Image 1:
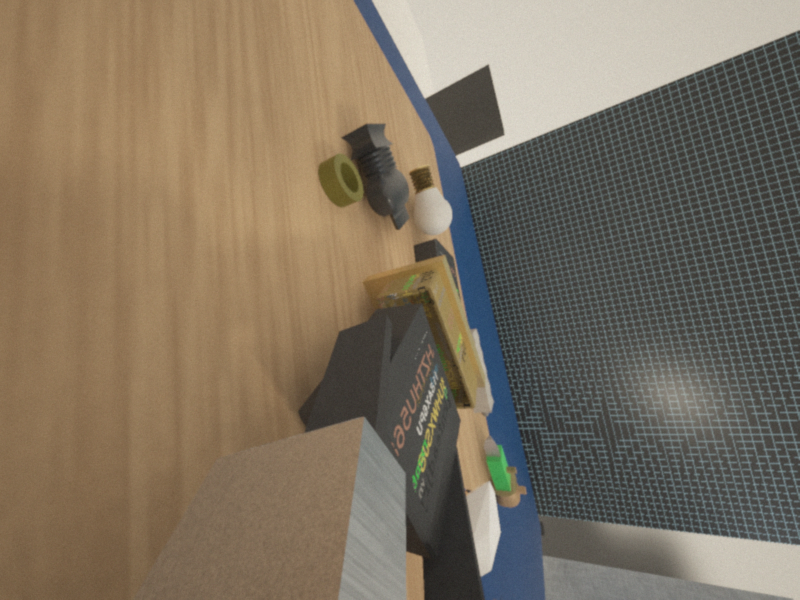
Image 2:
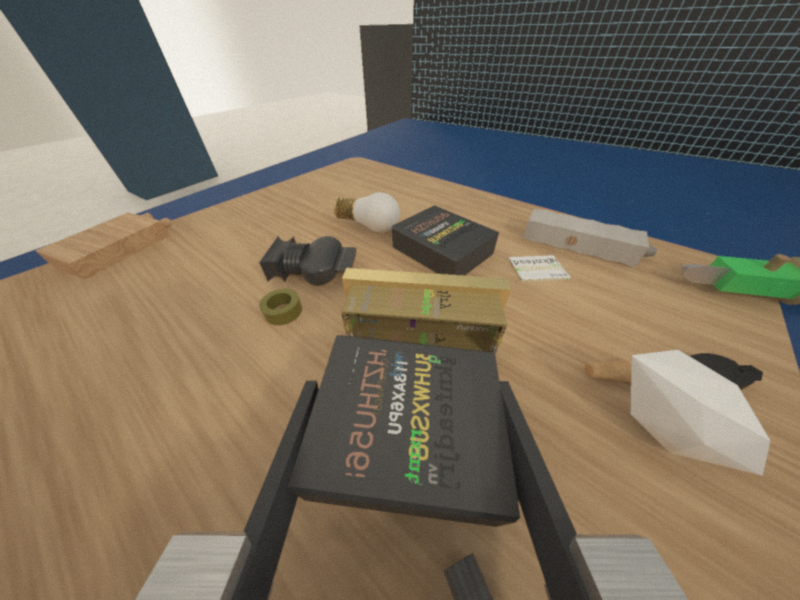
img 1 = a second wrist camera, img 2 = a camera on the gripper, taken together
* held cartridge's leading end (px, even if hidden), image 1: (422, 366)
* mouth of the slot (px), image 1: (428, 356)
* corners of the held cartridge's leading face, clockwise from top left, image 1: (381, 309), (420, 304), (458, 416), (423, 414)
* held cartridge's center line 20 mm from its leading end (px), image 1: (406, 407)
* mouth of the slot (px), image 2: (420, 337)
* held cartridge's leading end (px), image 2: (413, 354)
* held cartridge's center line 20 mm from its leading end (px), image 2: (408, 406)
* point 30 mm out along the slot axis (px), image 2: (415, 408)
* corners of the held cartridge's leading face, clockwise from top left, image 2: (340, 334), (490, 351), (479, 372), (344, 357)
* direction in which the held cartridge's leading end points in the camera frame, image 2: [0.10, -0.72, 0.68]
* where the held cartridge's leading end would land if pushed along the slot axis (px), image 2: (414, 336)
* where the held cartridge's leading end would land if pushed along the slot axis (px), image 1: (426, 351)
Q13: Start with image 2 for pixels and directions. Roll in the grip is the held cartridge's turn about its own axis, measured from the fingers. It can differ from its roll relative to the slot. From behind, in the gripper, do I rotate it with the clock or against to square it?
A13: against
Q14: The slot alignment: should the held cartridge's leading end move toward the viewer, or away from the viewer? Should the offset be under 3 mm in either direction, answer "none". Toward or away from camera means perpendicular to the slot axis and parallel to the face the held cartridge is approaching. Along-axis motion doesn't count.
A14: none
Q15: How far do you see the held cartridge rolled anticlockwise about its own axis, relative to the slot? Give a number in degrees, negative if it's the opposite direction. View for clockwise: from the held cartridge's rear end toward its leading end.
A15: -3
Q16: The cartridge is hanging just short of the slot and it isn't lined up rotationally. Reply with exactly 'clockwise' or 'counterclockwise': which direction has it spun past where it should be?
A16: clockwise
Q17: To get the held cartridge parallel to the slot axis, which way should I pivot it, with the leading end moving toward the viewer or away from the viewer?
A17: away
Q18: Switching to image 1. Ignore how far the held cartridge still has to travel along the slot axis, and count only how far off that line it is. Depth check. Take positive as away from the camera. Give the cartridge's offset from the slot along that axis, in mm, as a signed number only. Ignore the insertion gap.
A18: -2.3
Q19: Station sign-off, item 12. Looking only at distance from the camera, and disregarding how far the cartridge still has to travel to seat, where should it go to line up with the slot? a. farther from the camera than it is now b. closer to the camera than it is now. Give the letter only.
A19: a
